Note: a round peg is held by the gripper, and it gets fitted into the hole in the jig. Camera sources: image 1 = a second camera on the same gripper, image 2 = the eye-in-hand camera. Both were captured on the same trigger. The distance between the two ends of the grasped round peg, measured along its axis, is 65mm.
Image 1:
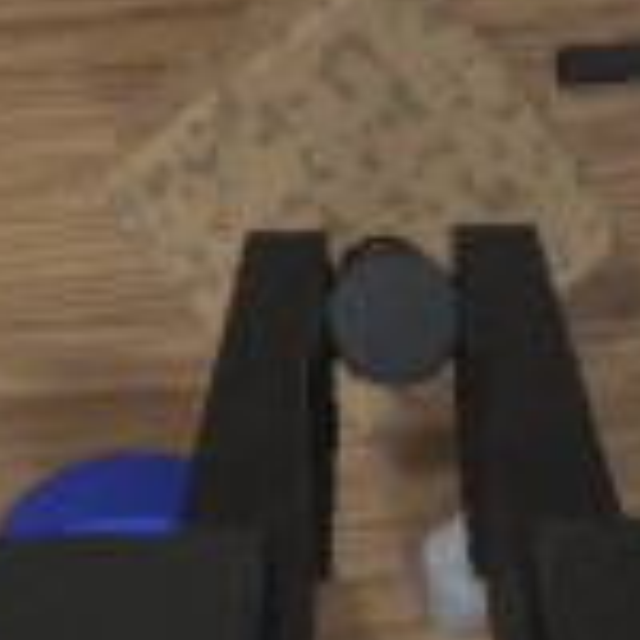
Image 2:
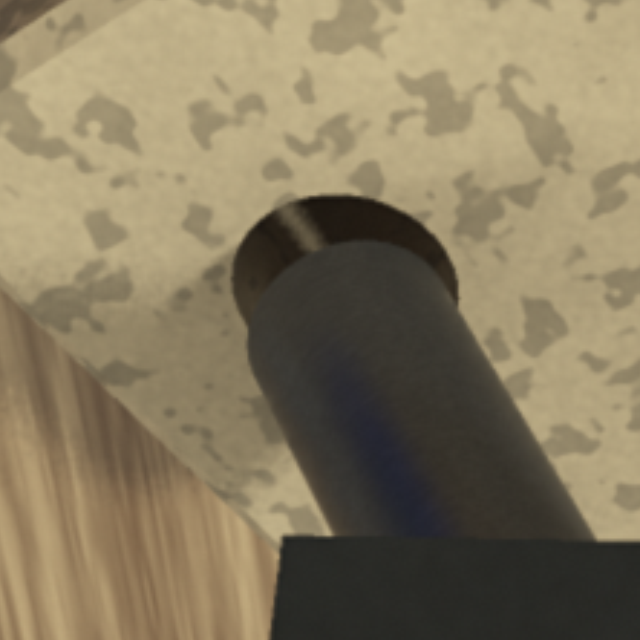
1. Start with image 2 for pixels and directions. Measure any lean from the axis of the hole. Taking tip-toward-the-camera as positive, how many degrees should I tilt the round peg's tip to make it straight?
6.7 degrees
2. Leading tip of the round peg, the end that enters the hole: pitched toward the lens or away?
Away
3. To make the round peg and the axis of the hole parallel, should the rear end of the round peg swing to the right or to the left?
Left
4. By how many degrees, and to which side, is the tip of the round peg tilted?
19.9° to the left
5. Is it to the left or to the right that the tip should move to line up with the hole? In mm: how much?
0.3 mm left
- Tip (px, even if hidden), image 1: [388, 289]
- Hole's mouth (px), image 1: [383, 281]
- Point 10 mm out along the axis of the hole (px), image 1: [389, 311]
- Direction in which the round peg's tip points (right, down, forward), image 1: [0.01, -0.03, 1.00]
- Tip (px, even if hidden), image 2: [347, 327]
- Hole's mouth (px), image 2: [345, 288]
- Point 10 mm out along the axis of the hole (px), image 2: [333, 394]
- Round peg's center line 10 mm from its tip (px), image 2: [398, 421]
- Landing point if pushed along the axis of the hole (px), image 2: [350, 294]
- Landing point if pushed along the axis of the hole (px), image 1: [386, 279]
